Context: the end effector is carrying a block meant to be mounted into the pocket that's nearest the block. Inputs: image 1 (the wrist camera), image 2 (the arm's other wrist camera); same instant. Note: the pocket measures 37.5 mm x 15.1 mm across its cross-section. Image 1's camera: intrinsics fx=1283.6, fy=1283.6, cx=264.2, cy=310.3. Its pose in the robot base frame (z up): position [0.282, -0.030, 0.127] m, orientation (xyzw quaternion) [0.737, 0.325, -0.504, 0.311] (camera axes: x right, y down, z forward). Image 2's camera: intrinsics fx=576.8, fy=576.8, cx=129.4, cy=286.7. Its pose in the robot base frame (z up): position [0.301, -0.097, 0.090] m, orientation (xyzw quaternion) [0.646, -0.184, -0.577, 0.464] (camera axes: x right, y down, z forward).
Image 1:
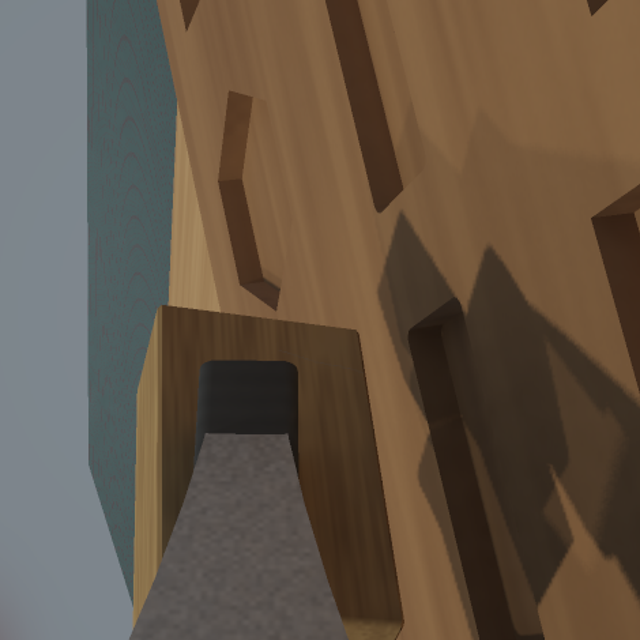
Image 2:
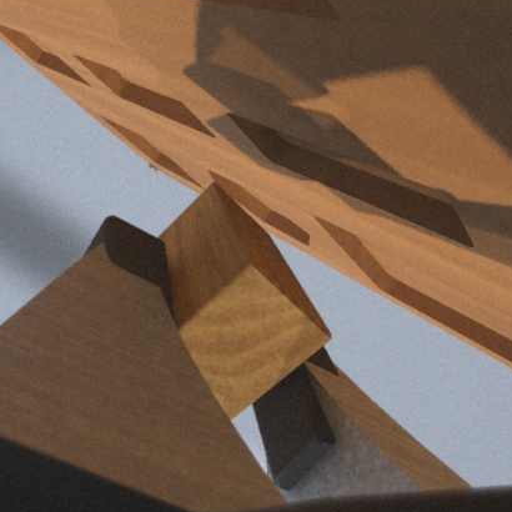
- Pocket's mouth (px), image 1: (472,483)
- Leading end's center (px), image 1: (360,504)
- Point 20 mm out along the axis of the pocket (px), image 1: (293,518)
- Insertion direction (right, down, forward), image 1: [0.95, -0.13, 0.30]
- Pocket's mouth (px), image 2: (337,173)
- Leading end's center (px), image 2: (263,244)
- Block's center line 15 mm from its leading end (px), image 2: (186,315)
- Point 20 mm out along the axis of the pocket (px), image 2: (252,288)
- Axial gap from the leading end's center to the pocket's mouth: 14.3 mm
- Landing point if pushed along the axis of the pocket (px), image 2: (326,158)
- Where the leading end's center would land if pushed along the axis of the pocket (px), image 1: (489,479)

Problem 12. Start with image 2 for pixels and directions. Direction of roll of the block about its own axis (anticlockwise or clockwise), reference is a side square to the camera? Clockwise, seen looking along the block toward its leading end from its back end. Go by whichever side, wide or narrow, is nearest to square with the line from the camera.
Clockwise

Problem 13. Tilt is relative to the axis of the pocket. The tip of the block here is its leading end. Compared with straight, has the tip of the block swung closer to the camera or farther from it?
closer

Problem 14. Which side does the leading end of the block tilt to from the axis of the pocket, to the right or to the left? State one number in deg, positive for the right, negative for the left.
12

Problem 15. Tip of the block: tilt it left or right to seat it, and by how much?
Left by 12°

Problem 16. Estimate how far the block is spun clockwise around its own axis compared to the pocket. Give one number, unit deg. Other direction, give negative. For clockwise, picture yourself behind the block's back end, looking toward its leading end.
-30

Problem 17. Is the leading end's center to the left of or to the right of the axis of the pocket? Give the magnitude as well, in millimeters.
Left, 2.4 mm

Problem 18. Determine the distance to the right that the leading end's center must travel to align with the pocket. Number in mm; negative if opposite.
2.4
